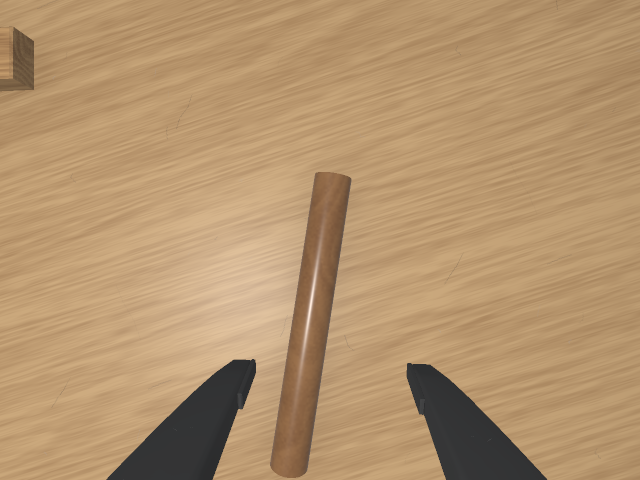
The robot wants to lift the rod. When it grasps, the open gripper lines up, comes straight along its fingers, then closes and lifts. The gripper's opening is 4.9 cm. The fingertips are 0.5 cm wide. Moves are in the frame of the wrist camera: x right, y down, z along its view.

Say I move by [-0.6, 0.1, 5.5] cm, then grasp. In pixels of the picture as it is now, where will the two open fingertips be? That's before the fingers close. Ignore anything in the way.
[264, 327] and [365, 329]

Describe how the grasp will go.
It's held firmly, and lifts cleanly.

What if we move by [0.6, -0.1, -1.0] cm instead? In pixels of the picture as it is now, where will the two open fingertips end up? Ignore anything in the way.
[270, 373] and [435, 377]

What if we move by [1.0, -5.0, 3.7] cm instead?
[295, 220] and [408, 221]

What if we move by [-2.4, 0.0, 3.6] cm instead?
[217, 334] and [330, 336]

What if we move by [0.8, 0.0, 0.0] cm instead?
[281, 365] and [432, 369]

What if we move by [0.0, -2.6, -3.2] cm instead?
[230, 303] and [442, 307]

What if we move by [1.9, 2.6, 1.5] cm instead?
[315, 421] and [448, 425]

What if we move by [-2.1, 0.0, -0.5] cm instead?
[187, 371] and [343, 375]
